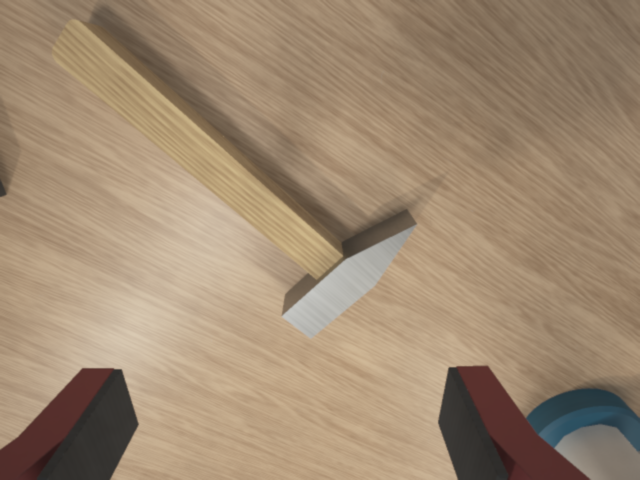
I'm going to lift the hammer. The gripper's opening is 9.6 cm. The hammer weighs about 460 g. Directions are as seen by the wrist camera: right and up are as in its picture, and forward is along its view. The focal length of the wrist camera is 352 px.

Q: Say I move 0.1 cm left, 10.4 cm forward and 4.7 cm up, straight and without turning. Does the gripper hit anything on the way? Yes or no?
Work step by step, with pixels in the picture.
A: Path of the gripper's tip: [287, 396] to [302, 242]
Height above the table: 13.1 cm to 1.7 cm
After 10.5 cm, a finger hits the hammer at [385, 239].
Answer: Yes

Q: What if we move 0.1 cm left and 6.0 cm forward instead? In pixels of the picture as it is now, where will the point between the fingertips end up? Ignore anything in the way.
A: [296, 340]

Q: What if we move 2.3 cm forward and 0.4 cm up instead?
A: [292, 359]
